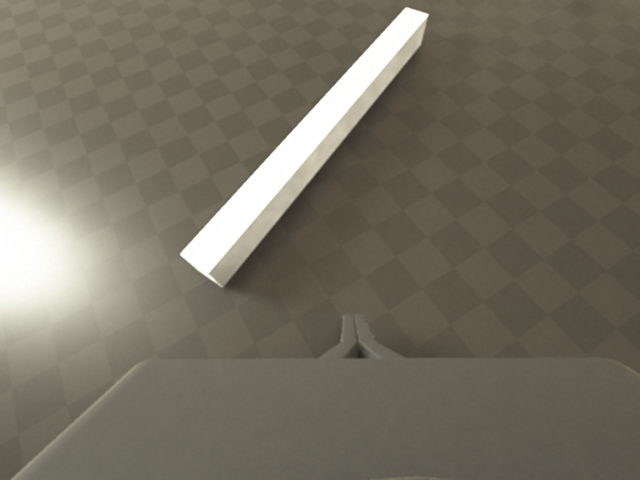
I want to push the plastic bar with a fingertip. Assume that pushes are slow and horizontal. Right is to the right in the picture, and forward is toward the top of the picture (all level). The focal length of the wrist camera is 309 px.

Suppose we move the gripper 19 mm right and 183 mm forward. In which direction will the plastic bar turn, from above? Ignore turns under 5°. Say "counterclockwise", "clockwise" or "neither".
counterclockwise
